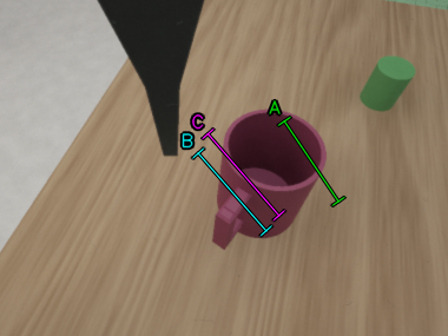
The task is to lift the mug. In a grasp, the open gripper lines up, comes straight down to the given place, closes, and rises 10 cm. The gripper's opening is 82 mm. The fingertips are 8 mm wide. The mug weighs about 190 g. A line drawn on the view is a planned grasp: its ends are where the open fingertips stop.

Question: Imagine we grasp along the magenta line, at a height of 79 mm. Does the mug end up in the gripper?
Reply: No
